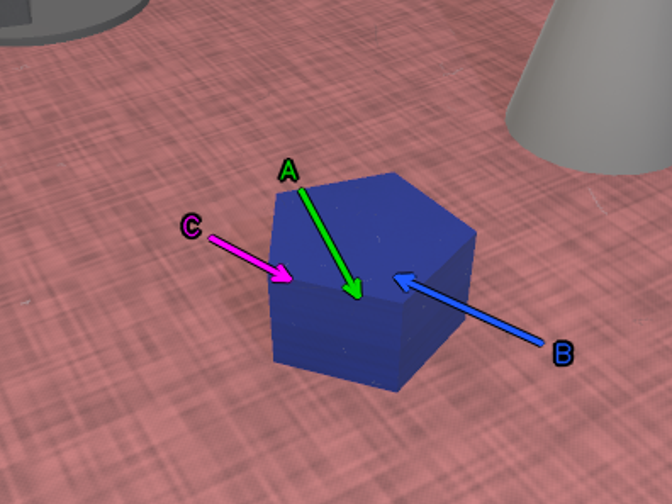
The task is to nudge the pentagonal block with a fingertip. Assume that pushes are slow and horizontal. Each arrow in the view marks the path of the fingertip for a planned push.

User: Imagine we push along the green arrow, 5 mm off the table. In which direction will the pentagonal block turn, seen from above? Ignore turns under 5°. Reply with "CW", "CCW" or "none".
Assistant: none
